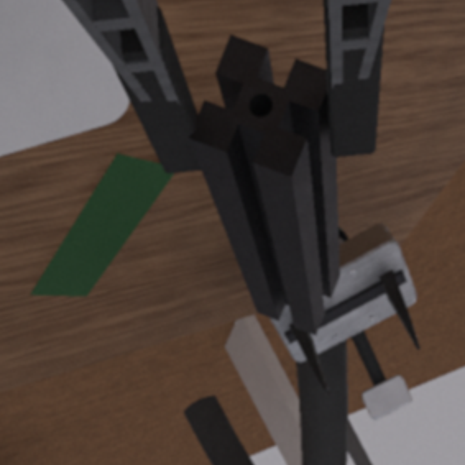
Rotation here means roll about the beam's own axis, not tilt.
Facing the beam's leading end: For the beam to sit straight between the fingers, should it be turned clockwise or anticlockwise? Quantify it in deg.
Clockwise, 26°

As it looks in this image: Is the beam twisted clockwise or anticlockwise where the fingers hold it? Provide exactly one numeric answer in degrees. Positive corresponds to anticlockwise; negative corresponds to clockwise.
-26

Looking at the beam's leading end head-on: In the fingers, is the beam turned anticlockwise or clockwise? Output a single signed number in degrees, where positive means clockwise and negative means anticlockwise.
-26
